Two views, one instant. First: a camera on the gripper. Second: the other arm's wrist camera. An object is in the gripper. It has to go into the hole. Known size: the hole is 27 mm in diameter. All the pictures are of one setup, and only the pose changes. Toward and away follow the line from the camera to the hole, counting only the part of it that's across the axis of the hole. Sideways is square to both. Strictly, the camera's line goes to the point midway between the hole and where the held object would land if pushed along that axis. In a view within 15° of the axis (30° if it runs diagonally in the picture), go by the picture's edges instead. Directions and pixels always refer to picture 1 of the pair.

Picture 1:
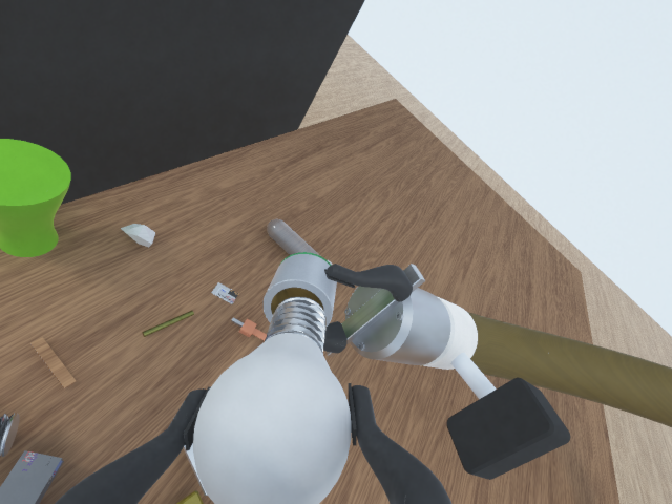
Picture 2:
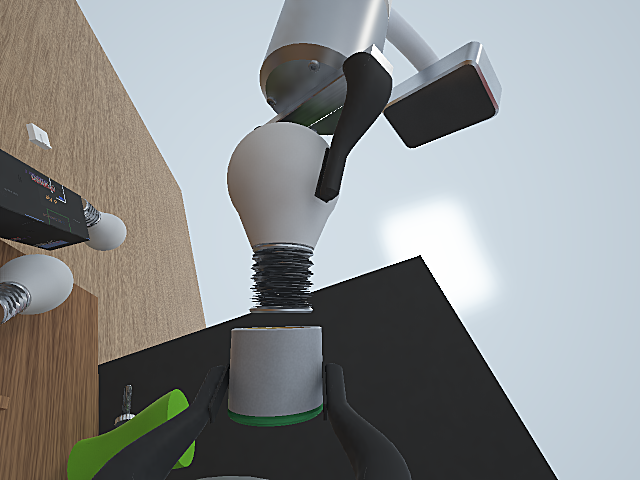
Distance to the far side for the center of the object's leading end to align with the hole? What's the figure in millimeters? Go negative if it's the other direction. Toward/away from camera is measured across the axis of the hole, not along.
+0.7

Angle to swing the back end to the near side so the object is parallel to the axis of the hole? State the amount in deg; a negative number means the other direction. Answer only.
-0.6

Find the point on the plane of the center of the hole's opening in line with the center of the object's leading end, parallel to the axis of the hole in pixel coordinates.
[302, 310]

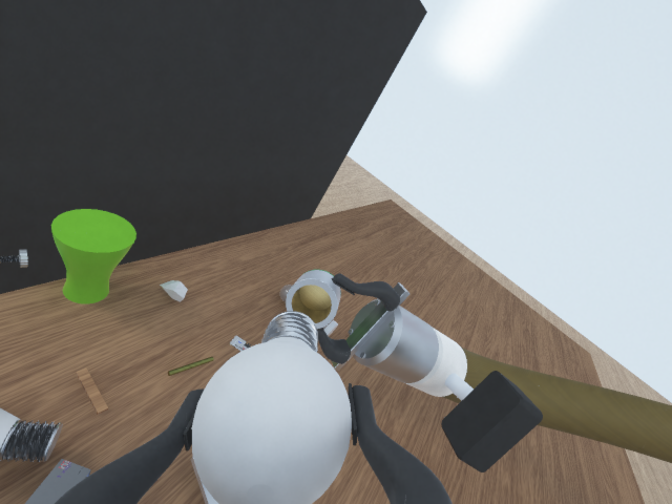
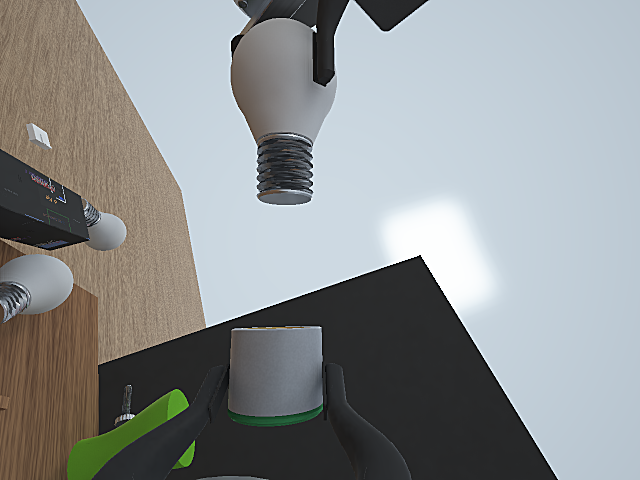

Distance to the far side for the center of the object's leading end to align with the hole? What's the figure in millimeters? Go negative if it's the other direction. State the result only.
+2.8

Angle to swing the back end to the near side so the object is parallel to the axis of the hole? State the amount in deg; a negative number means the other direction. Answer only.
+1.6

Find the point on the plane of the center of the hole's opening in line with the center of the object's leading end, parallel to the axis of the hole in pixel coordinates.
[311, 299]

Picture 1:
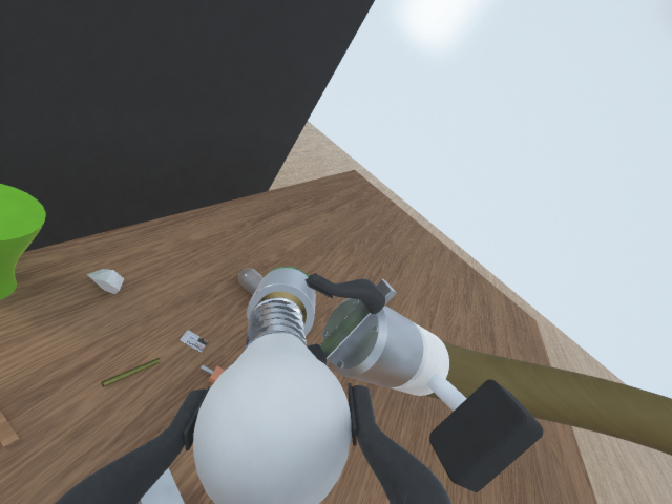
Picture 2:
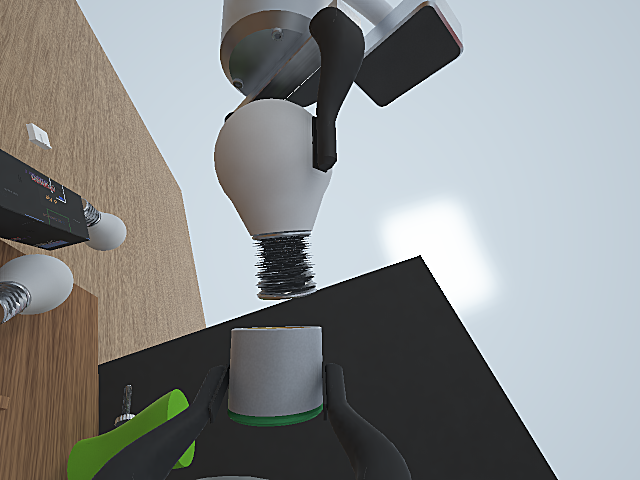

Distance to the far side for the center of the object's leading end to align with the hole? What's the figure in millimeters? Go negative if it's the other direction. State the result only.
+4.6

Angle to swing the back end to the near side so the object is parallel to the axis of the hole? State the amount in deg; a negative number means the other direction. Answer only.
+9.4

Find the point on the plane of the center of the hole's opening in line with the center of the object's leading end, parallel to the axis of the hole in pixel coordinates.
[280, 306]

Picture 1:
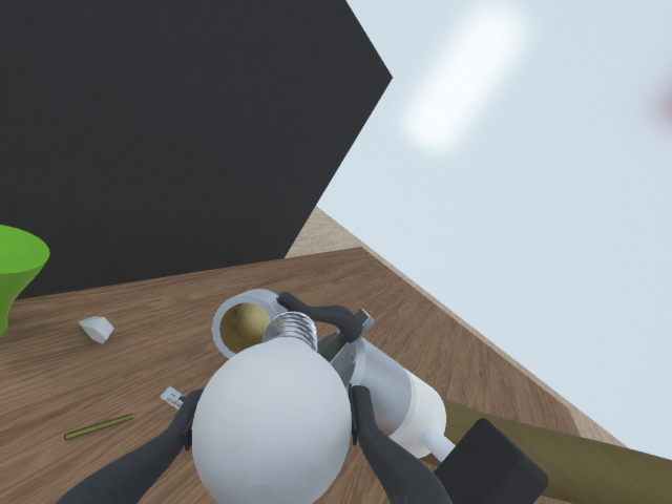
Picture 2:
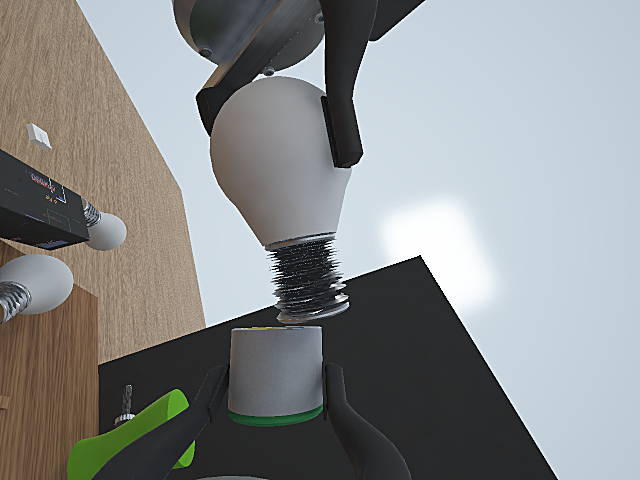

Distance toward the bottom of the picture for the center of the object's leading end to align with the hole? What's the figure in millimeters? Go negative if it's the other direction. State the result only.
-1.1

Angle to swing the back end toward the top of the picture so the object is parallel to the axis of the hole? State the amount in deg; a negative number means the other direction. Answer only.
+15.2

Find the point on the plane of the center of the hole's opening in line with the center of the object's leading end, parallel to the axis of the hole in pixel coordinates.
[293, 331]

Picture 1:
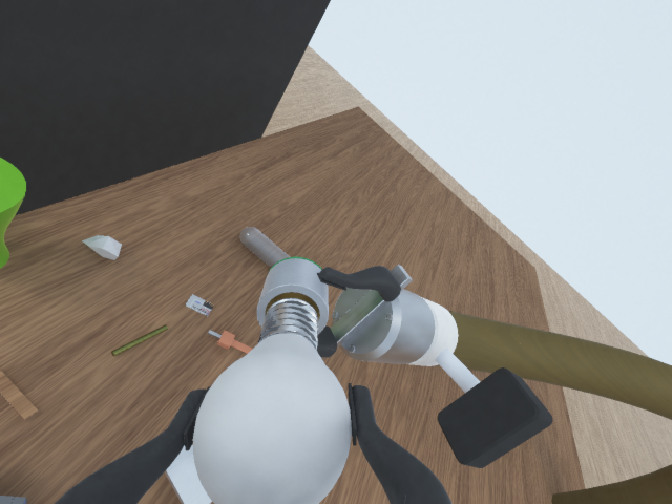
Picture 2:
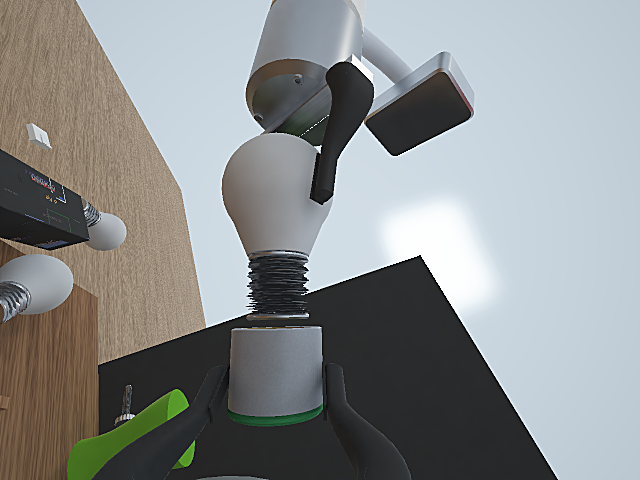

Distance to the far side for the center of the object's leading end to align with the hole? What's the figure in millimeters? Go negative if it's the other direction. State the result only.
+0.2

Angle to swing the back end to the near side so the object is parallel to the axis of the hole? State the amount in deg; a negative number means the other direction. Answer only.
+0.2

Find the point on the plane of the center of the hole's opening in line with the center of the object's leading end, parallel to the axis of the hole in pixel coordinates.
[292, 314]
